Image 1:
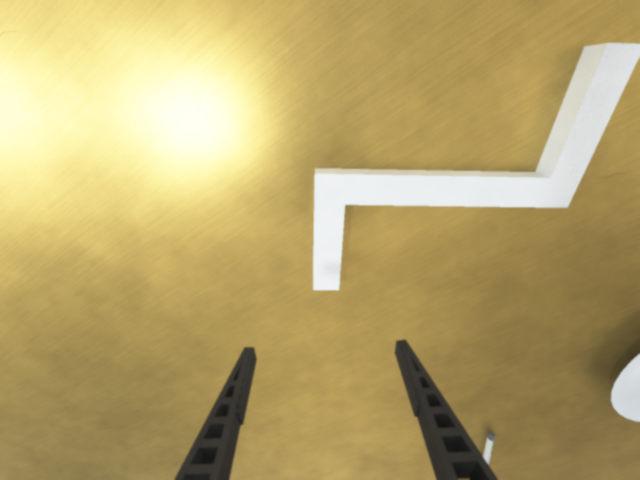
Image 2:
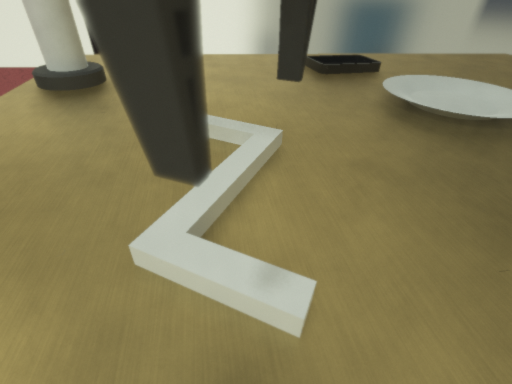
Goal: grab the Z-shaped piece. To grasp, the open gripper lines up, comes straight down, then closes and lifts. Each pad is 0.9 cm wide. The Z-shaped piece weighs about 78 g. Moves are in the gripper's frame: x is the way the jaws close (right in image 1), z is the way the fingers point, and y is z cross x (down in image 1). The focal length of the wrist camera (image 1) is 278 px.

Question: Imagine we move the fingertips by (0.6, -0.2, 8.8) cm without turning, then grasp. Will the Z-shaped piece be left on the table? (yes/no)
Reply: no
